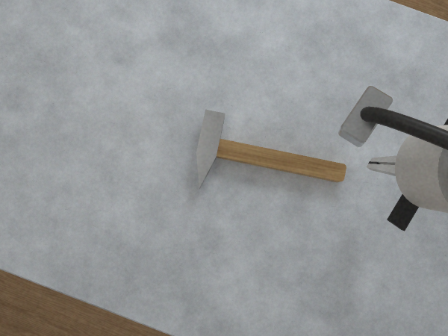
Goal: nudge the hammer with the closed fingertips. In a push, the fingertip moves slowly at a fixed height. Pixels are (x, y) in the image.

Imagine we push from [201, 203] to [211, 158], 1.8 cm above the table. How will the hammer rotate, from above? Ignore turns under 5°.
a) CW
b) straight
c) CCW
a
